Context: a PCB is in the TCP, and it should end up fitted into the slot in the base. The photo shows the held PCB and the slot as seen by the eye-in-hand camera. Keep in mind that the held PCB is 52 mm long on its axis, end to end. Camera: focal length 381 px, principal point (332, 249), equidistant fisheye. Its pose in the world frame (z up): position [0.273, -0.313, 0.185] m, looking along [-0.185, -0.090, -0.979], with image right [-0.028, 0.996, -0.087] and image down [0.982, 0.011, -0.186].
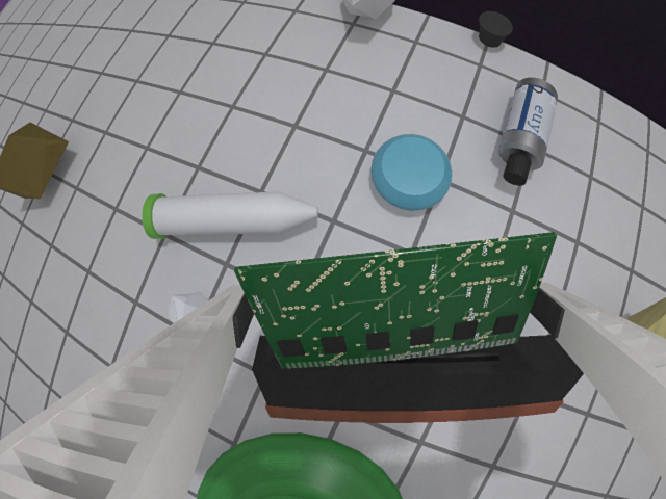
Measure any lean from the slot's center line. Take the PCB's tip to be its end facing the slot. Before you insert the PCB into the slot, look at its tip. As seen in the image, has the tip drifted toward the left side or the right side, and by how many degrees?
The right side, 5 degrees
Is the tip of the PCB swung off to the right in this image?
Yes.
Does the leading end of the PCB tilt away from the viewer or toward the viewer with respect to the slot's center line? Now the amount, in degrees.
4° away
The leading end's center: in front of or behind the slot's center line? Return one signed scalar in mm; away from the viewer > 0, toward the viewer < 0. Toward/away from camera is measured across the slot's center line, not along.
-9.3
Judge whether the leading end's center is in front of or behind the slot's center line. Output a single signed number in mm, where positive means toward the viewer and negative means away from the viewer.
9.3
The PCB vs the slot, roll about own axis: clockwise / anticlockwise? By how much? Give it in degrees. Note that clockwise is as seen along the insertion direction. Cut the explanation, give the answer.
4° anticlockwise
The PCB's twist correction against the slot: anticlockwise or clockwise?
The twist correction is clockwise.
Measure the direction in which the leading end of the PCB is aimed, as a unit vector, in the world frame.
[0.58, 0.09, -0.81]
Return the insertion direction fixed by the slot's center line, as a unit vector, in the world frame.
[0.62, 0.00, -0.79]
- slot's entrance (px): (397, 359)
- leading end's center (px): (401, 357)
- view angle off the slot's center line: 33°
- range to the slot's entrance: 15.3 cm
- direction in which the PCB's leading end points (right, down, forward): [0.14, 0.72, 0.68]
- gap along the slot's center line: 16.1 mm
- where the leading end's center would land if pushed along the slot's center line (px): (398, 380)
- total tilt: 6°
